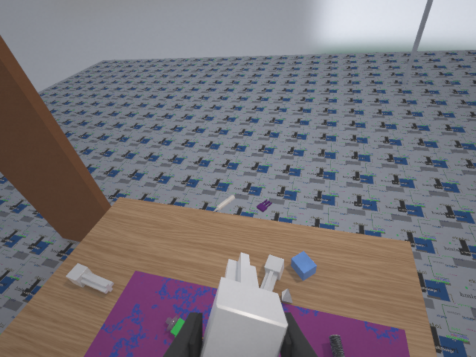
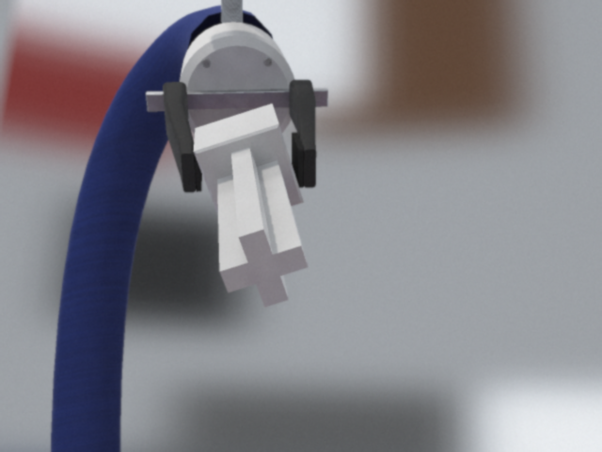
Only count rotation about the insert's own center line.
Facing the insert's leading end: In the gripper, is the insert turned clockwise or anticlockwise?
Anticlockwise
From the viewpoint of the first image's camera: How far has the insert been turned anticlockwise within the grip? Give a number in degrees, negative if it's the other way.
-17
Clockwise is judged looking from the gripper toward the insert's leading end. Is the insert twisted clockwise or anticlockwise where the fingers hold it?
Clockwise
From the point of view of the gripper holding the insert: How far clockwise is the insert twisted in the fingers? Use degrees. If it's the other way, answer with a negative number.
17
